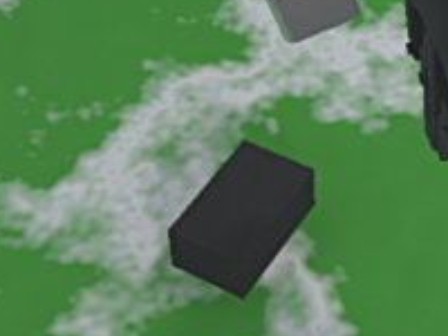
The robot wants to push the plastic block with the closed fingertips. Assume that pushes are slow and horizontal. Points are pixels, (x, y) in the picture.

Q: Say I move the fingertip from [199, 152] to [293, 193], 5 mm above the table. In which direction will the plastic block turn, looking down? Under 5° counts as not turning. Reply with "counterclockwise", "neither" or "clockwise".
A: clockwise
